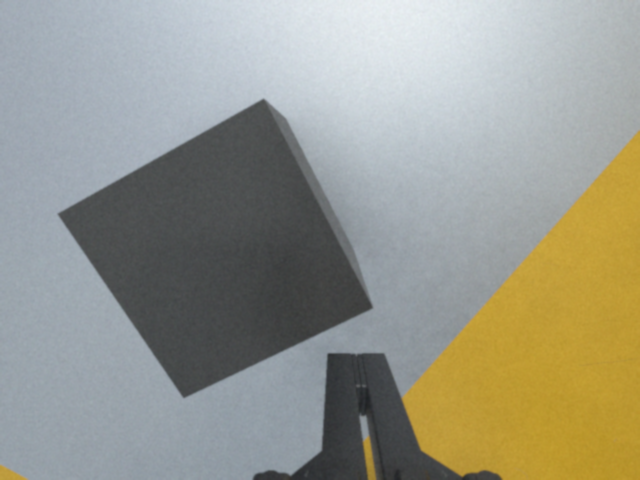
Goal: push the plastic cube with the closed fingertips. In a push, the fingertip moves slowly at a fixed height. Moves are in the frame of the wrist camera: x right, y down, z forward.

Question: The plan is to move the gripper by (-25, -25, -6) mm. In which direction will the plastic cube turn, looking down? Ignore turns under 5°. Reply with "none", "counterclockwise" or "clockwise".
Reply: none

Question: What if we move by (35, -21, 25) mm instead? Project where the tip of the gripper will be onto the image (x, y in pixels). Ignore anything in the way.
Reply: (438, 293)

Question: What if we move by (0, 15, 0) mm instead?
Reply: (355, 413)

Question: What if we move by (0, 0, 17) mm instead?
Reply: (351, 352)

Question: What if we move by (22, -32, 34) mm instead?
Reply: (401, 263)

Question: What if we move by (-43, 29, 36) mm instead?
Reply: (246, 408)

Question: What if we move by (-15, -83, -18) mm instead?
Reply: (307, 94)

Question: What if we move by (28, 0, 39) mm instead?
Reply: (412, 337)
